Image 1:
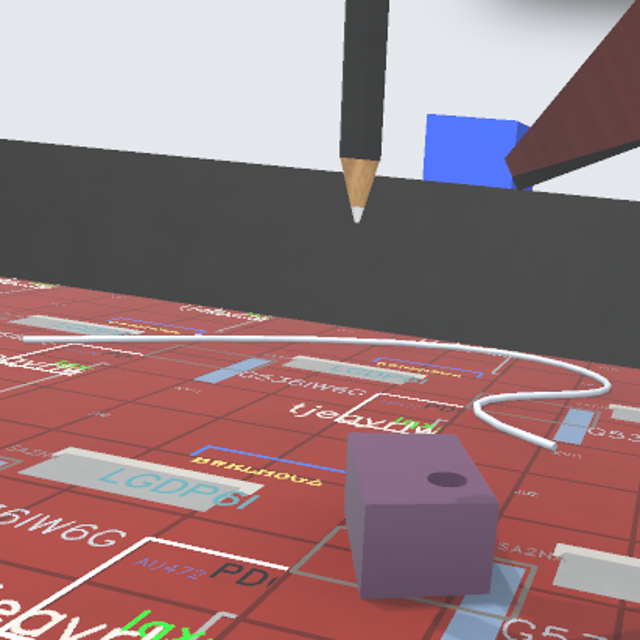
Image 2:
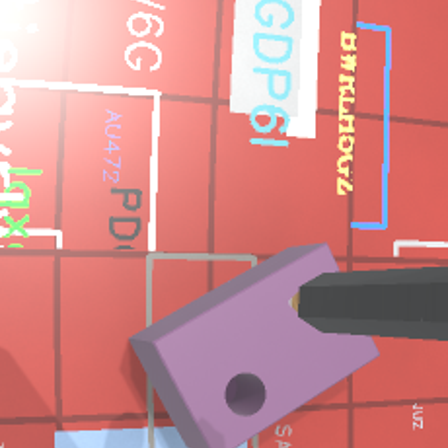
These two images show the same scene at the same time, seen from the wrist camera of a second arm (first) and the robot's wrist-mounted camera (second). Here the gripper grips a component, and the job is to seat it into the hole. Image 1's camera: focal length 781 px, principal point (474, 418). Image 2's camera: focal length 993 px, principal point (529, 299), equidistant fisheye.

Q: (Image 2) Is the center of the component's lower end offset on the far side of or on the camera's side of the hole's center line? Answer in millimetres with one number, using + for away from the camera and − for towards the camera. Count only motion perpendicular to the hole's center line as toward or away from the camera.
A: -18.9
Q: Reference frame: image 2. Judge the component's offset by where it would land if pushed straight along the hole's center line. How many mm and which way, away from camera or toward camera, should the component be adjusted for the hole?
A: 18.9 mm away from the camera.
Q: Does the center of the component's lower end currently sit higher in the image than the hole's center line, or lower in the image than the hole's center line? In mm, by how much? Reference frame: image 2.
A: 22.1 mm higher
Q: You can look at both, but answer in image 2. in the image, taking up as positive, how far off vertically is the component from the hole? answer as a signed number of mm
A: +22.1 mm
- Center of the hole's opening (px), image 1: (447, 479)
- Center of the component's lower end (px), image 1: (356, 222)
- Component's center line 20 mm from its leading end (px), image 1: (360, 136)
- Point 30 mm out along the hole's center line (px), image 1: (456, 377)
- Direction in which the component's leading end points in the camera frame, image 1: [-0.09, 0.95, 0.29]
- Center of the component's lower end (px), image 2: (291, 302)
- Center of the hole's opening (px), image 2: (245, 394)
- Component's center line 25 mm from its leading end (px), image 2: (346, 302)
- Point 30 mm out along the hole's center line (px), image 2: (288, 405)
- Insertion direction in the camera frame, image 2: [-0.59, 0.00, 0.80]
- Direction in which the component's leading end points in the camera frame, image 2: [-0.59, 0.00, 0.80]
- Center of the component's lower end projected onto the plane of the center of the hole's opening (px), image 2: (190, 301)
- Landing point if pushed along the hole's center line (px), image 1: (344, 482)
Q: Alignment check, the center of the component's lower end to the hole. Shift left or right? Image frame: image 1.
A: Right
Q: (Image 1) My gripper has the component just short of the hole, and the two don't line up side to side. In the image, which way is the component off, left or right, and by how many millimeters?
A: Left, 28.3 mm
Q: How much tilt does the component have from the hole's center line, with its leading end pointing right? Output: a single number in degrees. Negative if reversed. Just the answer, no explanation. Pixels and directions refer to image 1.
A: 0
